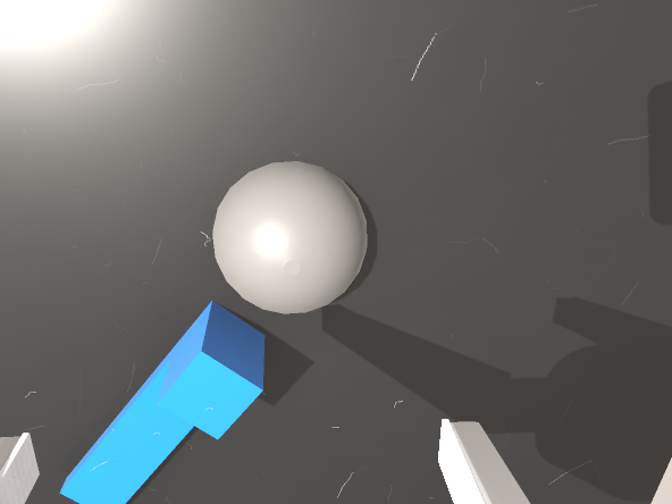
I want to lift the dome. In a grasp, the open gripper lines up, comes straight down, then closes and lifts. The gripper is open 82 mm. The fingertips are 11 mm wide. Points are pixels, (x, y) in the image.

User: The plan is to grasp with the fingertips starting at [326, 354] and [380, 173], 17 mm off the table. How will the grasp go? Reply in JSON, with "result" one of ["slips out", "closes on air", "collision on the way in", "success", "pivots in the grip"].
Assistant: {"result": "slips out"}
